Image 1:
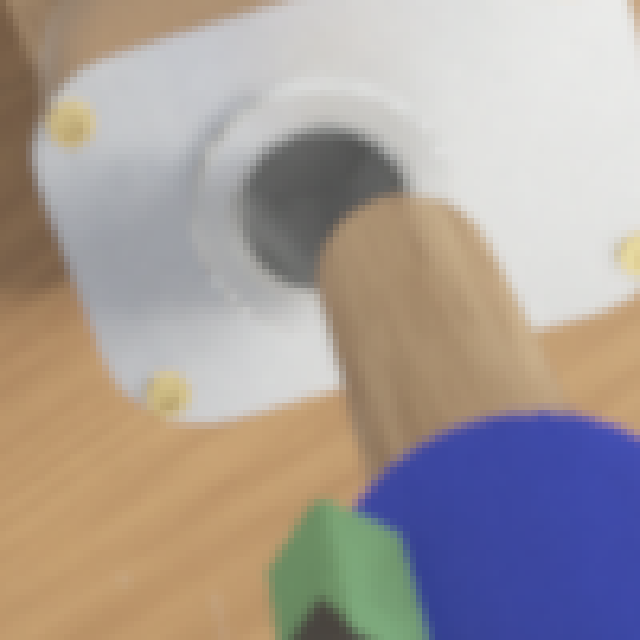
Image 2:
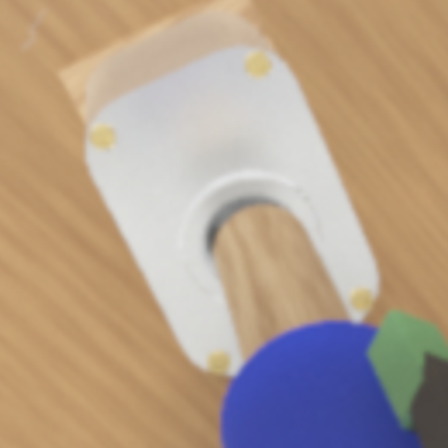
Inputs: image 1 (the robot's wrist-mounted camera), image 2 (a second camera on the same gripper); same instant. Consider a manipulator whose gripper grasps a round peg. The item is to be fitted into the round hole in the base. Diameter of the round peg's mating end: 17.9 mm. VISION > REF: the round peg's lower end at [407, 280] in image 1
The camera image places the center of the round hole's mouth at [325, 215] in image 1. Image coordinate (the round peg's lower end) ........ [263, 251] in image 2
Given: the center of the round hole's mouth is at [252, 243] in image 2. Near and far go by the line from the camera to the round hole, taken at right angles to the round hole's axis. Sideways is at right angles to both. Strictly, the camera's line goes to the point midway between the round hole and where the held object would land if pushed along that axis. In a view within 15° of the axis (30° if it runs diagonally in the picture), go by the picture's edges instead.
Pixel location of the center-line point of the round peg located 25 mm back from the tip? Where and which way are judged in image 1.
[445, 382]
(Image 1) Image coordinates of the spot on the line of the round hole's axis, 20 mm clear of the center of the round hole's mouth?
[346, 281]
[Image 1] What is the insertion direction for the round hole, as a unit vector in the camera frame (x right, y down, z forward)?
[0.00, -0.53, 0.85]
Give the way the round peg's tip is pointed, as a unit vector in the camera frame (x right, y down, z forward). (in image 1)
[0.00, -0.53, 0.85]
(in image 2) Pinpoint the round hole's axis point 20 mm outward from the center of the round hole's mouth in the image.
[267, 281]
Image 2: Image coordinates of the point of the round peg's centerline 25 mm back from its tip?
[284, 306]
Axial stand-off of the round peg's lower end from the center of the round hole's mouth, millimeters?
20 mm
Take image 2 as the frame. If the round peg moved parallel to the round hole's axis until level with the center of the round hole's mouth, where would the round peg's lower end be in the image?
[248, 215]
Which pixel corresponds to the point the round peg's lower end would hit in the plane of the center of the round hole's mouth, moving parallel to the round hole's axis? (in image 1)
[382, 213]
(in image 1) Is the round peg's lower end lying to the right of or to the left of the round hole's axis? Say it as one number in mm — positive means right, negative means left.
6
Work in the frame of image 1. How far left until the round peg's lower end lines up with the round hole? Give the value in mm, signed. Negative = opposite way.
6
